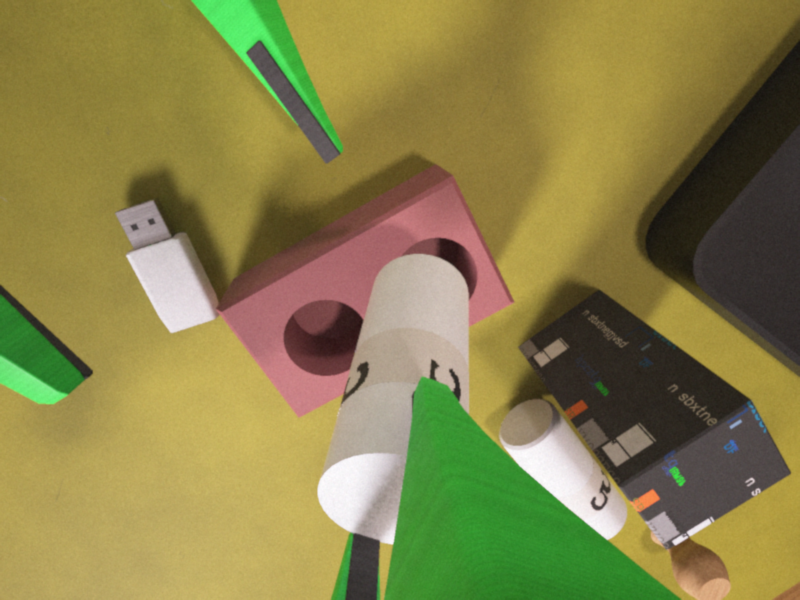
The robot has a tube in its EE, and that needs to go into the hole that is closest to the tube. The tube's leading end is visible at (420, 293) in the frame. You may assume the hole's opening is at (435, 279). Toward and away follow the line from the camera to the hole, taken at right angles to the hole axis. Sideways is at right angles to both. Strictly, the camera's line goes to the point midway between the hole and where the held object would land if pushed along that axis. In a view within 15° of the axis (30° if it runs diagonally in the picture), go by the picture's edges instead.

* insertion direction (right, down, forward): [-0.12, -0.36, 0.92]
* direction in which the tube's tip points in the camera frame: [0.10, -0.57, 0.81]
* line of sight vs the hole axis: 21.5°
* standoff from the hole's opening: 17.8 mm
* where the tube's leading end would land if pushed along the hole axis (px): (411, 271)
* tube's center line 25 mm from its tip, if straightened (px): (438, 336)

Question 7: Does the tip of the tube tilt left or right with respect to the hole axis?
right

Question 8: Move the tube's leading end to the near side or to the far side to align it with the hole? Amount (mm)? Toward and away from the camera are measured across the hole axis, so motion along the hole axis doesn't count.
5.4 mm to the far side

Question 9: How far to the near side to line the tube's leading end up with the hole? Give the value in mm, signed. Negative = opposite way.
-5.4

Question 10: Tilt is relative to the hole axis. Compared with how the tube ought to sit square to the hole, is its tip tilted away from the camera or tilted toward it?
Toward it

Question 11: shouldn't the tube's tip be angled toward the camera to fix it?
no
